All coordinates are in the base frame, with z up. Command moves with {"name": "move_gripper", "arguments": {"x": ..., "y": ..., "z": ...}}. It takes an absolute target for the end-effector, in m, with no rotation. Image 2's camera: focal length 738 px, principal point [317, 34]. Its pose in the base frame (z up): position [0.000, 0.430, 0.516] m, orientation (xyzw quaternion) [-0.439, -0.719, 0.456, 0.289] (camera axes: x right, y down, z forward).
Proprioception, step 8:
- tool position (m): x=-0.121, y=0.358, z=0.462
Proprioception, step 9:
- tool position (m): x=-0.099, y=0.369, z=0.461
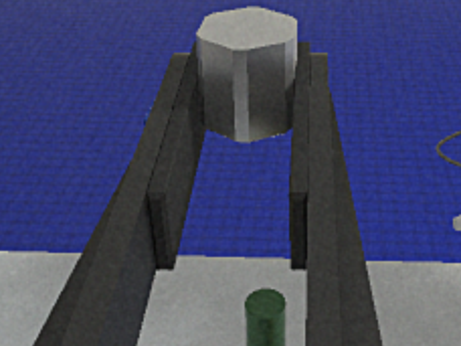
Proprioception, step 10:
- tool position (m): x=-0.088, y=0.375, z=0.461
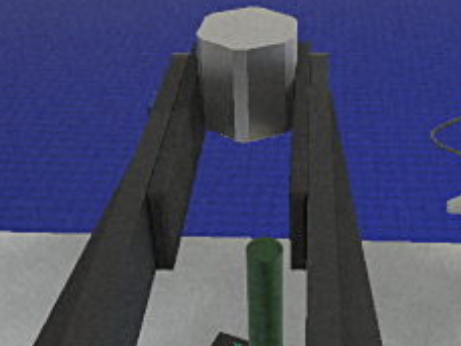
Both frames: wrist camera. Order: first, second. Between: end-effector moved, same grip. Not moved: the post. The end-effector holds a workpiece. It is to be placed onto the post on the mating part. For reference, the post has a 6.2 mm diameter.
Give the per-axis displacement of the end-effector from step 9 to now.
x=0.011, y=0.006, z=0.000
